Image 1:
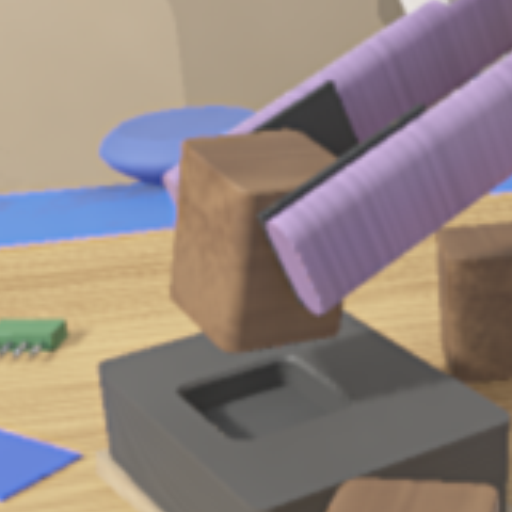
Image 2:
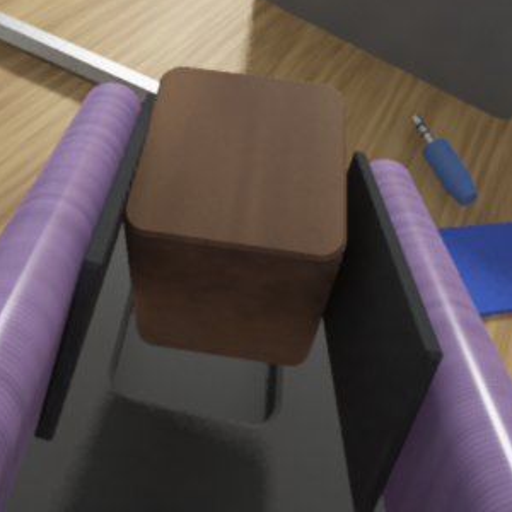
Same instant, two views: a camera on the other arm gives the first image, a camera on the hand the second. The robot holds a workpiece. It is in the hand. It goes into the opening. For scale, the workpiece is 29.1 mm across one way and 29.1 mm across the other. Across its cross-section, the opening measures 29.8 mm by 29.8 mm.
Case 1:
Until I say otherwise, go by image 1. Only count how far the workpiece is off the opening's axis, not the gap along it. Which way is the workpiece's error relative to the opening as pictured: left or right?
Left
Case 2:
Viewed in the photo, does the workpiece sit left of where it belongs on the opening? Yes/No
Yes
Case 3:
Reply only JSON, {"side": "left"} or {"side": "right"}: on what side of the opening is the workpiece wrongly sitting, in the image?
{"side": "left"}
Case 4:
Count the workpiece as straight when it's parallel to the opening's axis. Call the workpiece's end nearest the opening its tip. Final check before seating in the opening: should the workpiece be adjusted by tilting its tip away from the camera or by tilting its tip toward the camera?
It should be adjusted by tilting its tip 3° toward the camera.
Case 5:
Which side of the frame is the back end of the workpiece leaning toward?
Right
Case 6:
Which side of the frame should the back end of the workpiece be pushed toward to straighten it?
Left
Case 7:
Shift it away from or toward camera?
Toward
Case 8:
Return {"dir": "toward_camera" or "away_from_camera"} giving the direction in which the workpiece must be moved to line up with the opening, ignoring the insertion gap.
{"dir": "toward_camera"}
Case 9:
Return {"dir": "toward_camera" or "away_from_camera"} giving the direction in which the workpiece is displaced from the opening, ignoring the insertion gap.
{"dir": "away_from_camera"}
